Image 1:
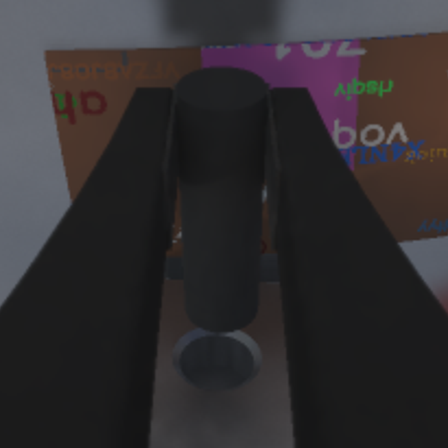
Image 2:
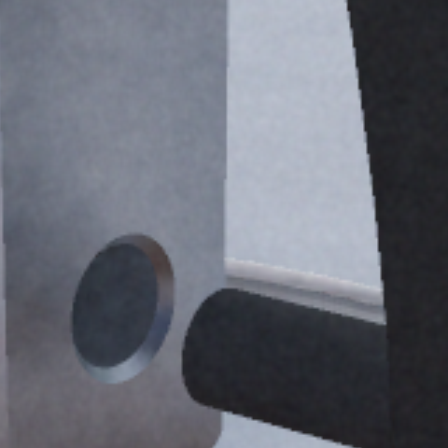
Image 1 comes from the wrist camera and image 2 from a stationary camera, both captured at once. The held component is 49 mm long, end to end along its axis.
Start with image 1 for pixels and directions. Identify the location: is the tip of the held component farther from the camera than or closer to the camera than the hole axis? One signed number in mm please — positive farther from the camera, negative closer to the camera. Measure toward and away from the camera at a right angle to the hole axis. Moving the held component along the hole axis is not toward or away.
1.3

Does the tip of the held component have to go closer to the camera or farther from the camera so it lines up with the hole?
Closer

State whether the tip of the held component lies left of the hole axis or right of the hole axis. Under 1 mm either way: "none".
none

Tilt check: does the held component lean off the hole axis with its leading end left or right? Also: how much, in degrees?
3 degrees right

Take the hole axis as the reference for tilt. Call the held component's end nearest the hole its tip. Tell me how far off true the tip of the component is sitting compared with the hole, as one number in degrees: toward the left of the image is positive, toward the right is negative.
-3°
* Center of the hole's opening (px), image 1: (217, 357)
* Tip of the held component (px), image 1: (221, 306)
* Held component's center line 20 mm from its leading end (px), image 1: (221, 230)
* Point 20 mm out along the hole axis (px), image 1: (221, 293)
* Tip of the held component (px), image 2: (219, 347)
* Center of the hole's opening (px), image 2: (124, 308)
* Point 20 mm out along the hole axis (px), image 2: (255, 346)
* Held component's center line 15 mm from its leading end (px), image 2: (327, 375)
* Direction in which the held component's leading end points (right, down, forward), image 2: [-0.79, -0.23, 0.58]
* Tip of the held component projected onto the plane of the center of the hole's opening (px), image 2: (123, 319)
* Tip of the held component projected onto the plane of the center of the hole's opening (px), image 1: (218, 352)
